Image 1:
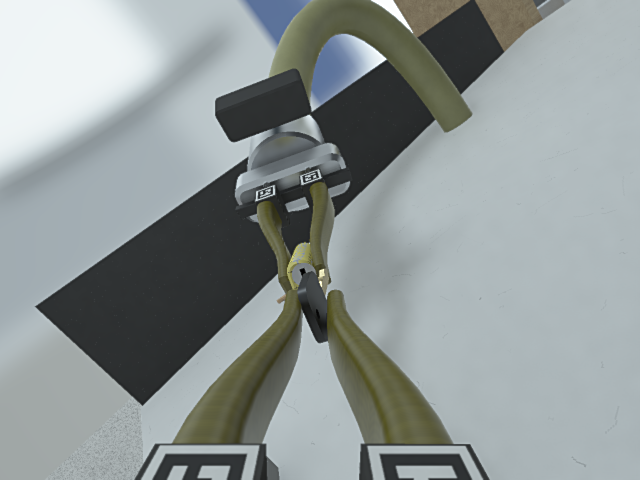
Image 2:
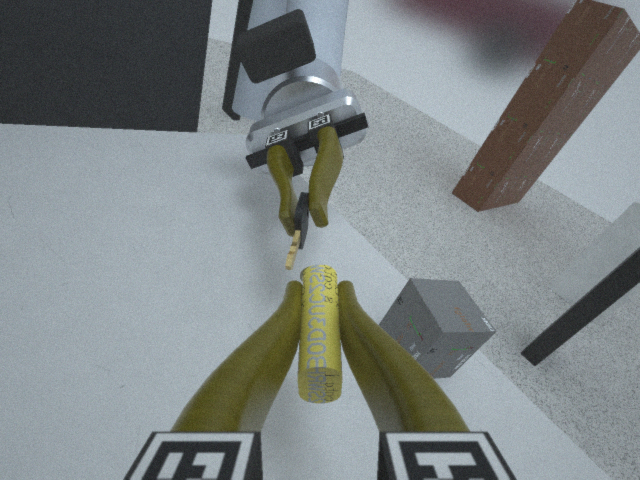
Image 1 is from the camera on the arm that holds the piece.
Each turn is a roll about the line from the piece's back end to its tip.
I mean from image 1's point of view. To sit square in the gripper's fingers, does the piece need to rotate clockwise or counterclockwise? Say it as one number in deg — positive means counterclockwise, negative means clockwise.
-22

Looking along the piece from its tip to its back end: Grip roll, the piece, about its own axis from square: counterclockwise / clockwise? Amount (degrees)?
22° clockwise

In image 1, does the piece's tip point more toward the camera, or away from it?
Away

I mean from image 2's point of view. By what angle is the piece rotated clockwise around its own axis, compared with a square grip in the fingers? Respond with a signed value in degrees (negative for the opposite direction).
22
